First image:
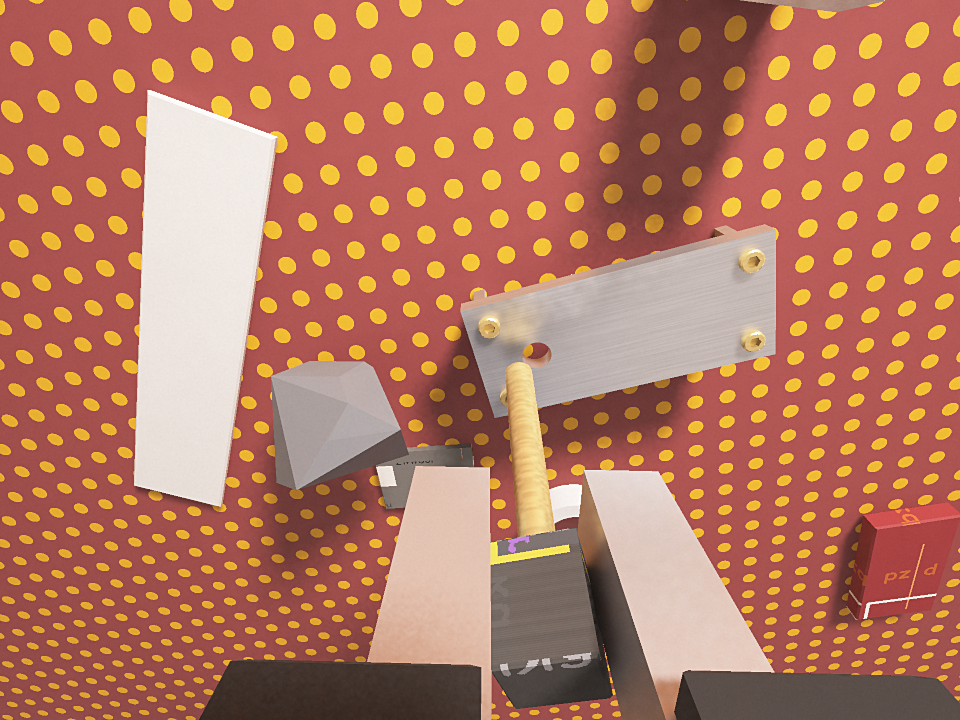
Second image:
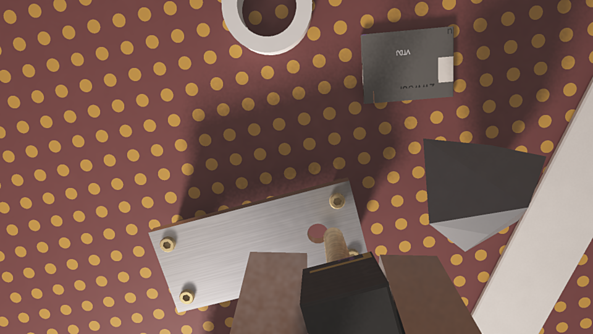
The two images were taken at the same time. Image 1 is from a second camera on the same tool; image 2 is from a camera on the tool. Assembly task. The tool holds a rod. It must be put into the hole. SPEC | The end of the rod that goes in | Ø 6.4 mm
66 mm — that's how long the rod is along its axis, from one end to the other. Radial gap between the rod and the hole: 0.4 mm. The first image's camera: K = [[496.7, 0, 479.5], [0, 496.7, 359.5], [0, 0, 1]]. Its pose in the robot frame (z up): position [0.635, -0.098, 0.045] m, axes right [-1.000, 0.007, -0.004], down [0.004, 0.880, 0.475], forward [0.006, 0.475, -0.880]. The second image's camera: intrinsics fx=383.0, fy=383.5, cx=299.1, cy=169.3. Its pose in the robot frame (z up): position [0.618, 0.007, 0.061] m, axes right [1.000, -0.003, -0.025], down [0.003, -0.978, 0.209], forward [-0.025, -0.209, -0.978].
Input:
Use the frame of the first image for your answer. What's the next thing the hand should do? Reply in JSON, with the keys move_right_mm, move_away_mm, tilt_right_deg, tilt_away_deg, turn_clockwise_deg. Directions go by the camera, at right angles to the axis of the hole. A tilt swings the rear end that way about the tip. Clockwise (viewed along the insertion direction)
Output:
{"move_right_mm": 5.0, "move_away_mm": -0.4, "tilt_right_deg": 1, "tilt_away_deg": -9, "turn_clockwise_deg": 0}
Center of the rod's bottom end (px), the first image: [518, 372]
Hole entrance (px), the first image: [536, 355]
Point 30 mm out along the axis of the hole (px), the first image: [552, 428]
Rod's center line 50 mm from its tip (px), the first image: [540, 573]
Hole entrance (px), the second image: [317, 233]
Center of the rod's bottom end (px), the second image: [333, 237]
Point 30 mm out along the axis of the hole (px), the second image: [320, 275]
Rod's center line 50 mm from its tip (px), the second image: [346, 297]
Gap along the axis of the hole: 6 mm
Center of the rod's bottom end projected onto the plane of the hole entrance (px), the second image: [332, 230]
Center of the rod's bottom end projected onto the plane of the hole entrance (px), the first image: [516, 360]
